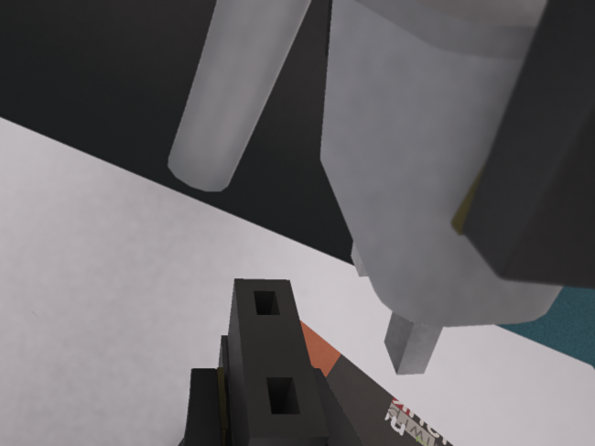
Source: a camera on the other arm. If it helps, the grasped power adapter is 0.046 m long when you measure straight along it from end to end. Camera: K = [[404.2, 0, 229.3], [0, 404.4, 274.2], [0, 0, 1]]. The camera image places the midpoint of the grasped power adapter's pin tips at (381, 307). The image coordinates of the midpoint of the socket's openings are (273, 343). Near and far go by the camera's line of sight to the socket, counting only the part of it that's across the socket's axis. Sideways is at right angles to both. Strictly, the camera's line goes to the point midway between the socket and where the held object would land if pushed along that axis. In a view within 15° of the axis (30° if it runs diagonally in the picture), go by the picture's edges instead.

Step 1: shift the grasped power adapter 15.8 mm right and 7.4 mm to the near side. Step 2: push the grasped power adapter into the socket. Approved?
No. That move goes the wrong way. Swing the grasped power adapter's back end 8° right and 4° to the far side, pivoting on its leading end. Twist it 3° counterclockwise, as seen from its back end. Move the grasped power adapter 15.8 mm left and 7.4 mm to the near side. Then push it straight in.

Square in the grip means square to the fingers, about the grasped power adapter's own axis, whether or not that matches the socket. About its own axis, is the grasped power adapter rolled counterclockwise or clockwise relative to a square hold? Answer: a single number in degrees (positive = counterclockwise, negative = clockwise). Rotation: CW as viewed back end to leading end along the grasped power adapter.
0

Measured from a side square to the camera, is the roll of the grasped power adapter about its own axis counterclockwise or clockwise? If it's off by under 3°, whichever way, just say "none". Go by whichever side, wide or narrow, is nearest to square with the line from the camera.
counterclockwise
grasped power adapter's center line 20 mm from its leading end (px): (406, 209)
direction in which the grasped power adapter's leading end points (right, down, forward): [0.07, 0.75, 0.66]
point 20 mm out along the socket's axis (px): (292, 261)
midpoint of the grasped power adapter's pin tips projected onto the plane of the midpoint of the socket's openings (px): (363, 346)
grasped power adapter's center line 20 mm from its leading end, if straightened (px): (426, 209)
